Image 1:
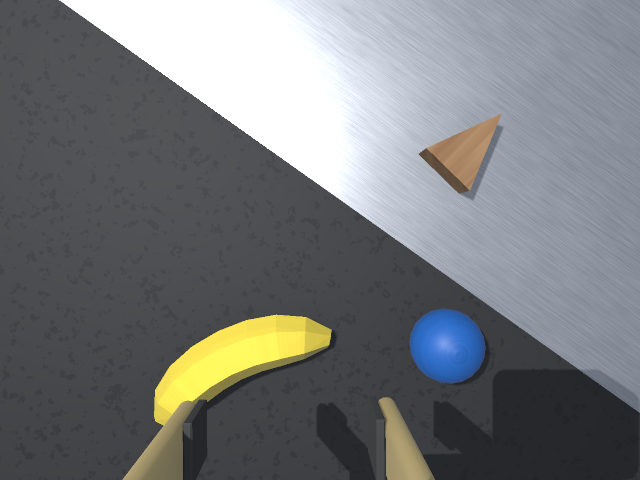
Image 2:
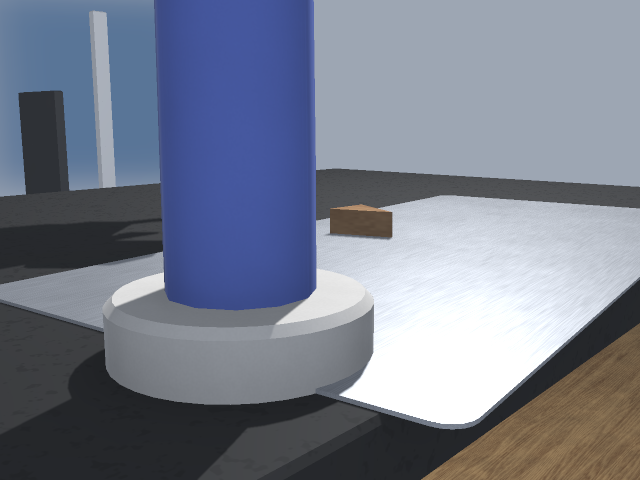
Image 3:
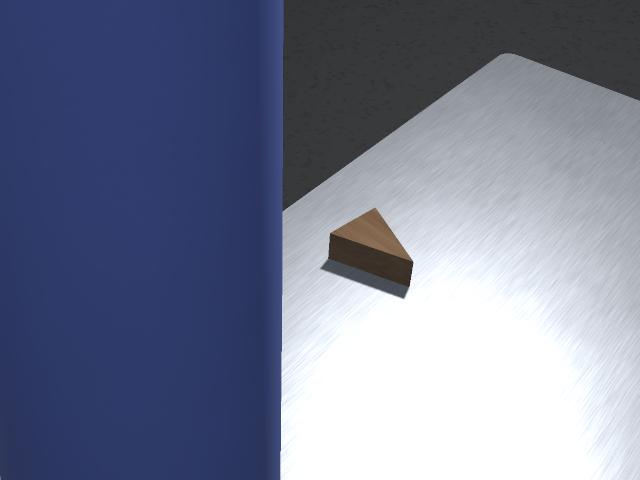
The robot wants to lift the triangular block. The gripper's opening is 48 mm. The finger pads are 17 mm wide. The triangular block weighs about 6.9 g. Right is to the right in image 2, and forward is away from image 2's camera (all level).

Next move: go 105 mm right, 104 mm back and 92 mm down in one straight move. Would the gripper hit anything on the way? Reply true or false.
false
